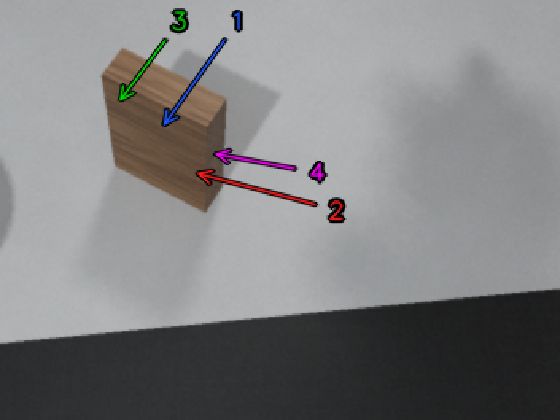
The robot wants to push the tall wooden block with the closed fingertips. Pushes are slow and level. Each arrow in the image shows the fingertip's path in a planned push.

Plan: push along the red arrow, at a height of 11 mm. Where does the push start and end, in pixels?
From (315, 204) to (198, 173)

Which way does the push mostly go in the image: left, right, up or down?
left

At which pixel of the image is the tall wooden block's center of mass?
(166, 134)

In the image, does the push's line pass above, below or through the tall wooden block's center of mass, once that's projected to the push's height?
Through it

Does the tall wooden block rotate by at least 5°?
No
